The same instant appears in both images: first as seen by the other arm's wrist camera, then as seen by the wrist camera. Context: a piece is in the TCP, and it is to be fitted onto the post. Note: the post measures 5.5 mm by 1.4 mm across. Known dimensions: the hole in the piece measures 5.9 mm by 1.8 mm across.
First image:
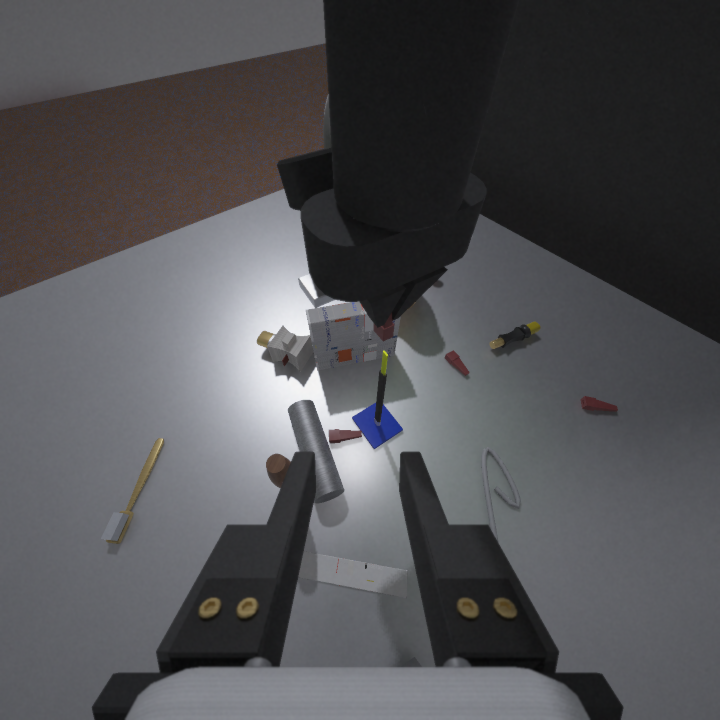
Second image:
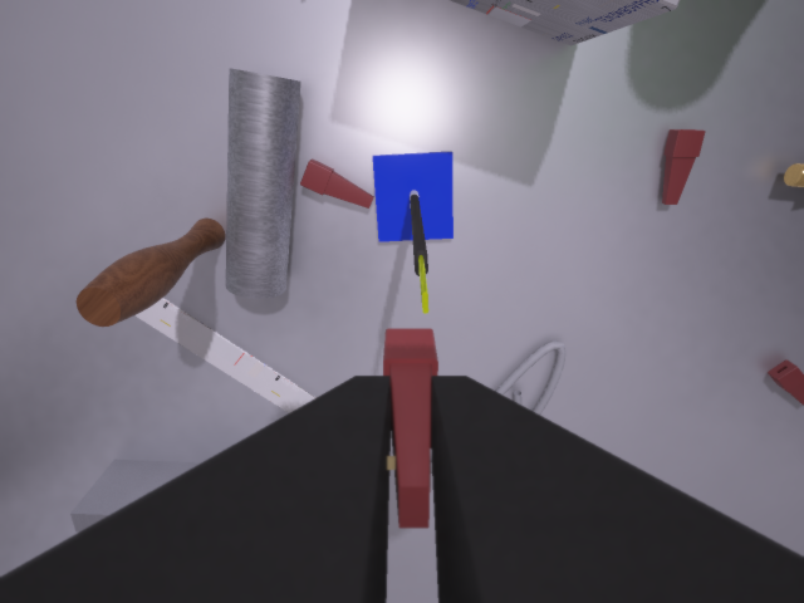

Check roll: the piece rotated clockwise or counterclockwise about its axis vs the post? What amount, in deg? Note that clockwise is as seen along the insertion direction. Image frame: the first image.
3° clockwise
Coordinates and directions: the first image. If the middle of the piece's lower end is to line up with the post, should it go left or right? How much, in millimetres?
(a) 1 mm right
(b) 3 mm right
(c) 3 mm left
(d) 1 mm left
b
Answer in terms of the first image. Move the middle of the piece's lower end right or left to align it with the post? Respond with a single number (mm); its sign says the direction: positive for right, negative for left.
3
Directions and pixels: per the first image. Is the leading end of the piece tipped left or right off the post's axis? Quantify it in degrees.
2° right
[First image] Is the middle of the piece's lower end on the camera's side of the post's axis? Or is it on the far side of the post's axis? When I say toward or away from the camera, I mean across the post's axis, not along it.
Camera's side
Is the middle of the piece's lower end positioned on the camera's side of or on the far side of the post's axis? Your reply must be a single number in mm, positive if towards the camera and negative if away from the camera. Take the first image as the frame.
2
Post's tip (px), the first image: [385, 353]
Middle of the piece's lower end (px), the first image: [383, 333]
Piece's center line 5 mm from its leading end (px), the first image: [383, 328]
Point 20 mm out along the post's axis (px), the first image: [387, 336]
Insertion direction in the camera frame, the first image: [0.00, 0.56, 0.83]
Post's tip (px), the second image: [425, 303]
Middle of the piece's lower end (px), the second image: [409, 359]
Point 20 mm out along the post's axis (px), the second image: [429, 345]
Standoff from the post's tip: 25 mm
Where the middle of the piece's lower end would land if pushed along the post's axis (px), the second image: [408, 303]
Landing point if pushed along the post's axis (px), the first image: [381, 355]
